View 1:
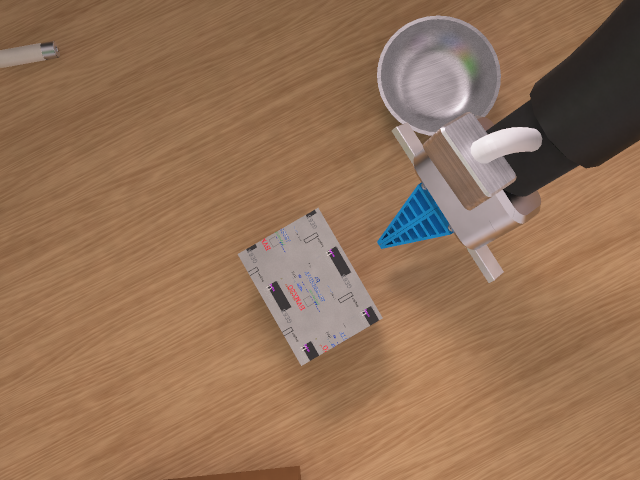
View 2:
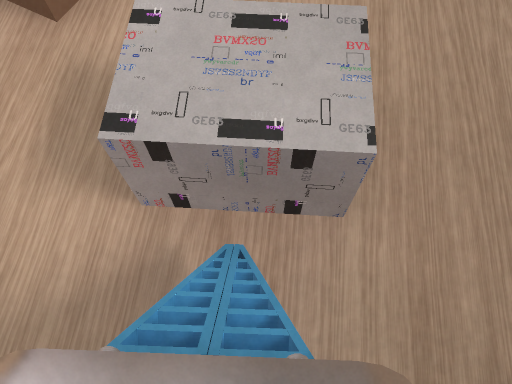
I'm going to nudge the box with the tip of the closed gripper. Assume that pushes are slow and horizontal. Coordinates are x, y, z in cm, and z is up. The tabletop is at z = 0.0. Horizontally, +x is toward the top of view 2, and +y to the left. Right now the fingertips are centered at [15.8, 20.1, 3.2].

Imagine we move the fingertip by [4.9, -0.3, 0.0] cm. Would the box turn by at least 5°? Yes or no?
No
